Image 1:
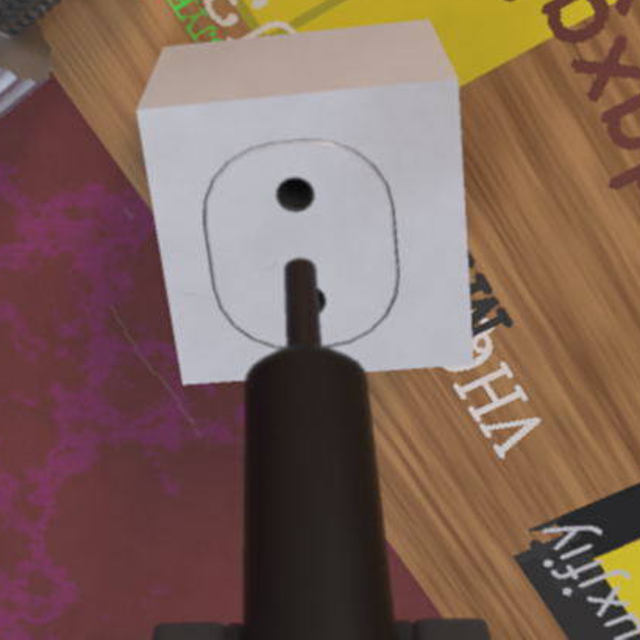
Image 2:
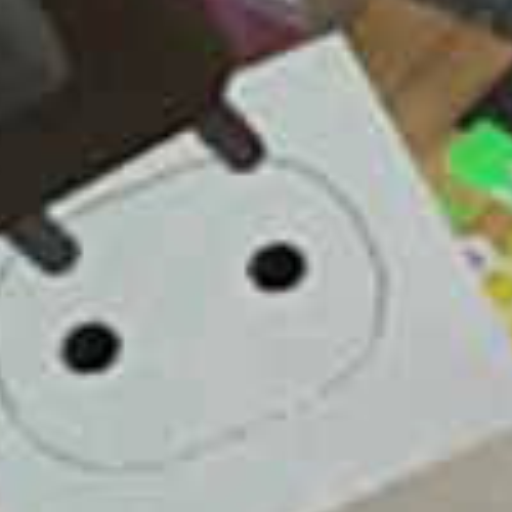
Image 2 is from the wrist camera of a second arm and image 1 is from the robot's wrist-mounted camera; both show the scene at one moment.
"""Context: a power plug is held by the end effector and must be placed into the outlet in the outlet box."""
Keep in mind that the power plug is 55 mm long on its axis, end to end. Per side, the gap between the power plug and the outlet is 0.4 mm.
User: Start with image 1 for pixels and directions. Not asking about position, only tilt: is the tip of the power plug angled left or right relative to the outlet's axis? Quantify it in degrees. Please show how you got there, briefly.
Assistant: Tip at (301, 313)
30 mm back along its center line: (312, 516)
If it were straight, that would be at (303, 463)
The difference has a component of 8.3 px right
At about 8.83 px/mm, that's 8.3 / 8.83 = 0.9 mm
Its back end leans asin(0.9 / 30) = 2° that way, so its tip points left
Final answer: Left, 2 degrees
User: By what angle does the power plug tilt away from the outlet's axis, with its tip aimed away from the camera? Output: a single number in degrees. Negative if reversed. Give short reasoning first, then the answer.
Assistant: Tip at (301, 313)
30 mm back along its center line: (312, 516)
If it were straight, that would be at (303, 463)
The difference has a component of 61.7 px away from the camera
At about 7.1 px/mm, that's 61.7 / 7.1 = 8.7 mm
Its back end leans asin(8.7 / 30) = 17° that way, so its tip points toward the camera
Final answer: -17
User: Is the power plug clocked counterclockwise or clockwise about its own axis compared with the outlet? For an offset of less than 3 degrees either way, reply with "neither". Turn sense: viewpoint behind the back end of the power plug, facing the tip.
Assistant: Clockwise
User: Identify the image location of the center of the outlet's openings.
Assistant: (301, 249)
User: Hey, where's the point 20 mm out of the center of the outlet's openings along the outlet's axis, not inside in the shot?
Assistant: (302, 320)
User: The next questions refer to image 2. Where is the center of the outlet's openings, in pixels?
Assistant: (184, 307)
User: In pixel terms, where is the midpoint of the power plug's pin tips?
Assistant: (153, 206)
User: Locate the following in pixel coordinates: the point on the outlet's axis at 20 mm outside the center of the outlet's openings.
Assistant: (154, 191)
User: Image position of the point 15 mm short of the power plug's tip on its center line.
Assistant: (82, 136)
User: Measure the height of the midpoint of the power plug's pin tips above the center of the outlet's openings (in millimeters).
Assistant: 17.7 mm
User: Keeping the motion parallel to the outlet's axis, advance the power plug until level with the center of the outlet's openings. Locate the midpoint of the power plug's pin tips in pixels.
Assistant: (180, 307)
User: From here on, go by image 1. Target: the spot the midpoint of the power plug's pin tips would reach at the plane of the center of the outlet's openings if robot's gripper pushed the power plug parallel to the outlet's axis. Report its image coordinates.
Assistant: (301, 251)
